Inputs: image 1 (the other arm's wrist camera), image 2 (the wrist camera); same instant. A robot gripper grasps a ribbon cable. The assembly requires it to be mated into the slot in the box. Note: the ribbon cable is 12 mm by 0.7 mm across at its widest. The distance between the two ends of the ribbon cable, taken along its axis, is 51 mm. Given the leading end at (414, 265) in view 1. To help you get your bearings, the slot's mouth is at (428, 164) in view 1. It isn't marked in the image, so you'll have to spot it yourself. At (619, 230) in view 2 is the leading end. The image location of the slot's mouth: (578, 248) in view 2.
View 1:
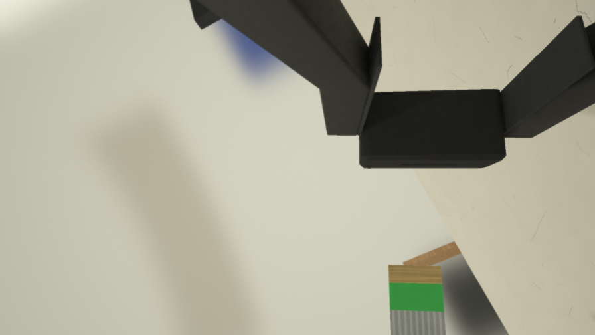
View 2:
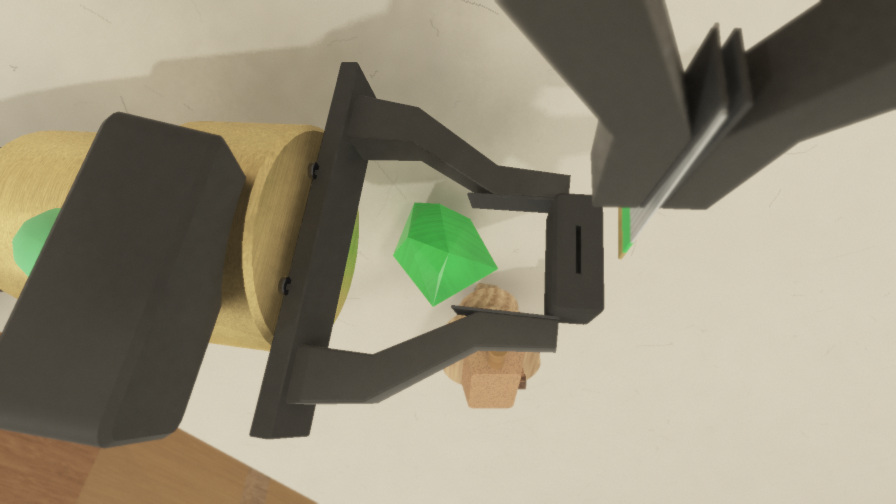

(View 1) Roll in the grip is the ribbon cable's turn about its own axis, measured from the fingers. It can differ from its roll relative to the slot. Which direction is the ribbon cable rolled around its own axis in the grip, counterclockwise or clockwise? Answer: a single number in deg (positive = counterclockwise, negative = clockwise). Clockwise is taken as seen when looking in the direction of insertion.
-3
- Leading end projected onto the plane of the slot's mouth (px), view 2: (594, 263)
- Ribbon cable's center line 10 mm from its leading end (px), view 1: (416, 310)
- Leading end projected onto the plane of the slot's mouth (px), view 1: (409, 167)
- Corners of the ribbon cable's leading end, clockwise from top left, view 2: (617, 203), (621, 203), (621, 259), (617, 259)
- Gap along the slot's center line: 24 mm
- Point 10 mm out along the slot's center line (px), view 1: (431, 206)
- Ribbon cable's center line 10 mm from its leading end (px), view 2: (631, 211)
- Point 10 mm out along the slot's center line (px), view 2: (586, 235)
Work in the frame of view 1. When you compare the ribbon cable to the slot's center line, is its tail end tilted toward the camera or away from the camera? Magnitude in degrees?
Toward, 3°
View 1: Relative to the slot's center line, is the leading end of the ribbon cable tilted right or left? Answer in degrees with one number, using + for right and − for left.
-1
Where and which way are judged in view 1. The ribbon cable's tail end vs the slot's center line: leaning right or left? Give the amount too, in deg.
Right, 1°
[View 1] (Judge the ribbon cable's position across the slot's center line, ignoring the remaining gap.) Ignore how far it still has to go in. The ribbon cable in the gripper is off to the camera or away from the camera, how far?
Away from the camera, 3 mm.
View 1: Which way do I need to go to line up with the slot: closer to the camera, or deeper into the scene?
Closer to the camera.
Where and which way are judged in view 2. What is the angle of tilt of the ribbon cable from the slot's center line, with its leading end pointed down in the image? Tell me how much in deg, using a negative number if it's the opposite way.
0
